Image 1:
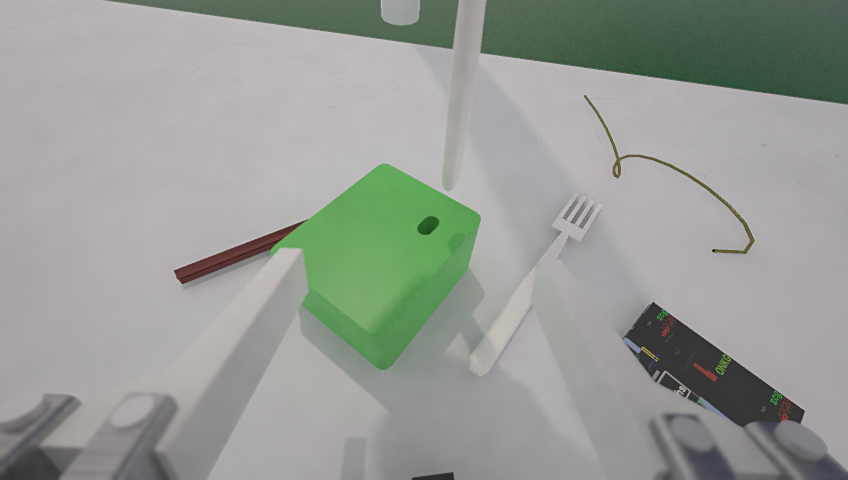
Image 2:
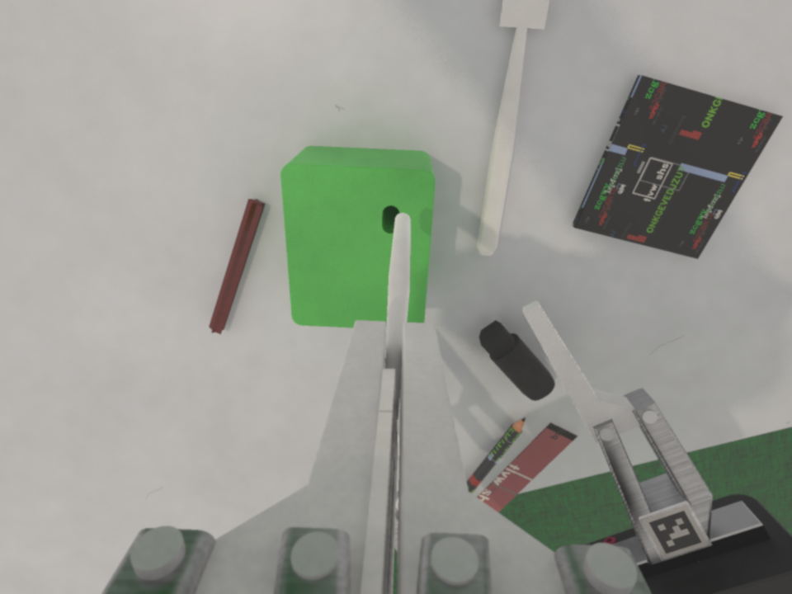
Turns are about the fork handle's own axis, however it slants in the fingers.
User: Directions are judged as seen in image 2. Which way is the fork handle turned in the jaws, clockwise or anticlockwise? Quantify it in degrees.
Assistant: 4 deg anticlockwise
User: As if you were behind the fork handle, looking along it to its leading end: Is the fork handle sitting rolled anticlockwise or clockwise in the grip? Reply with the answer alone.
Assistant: Anticlockwise
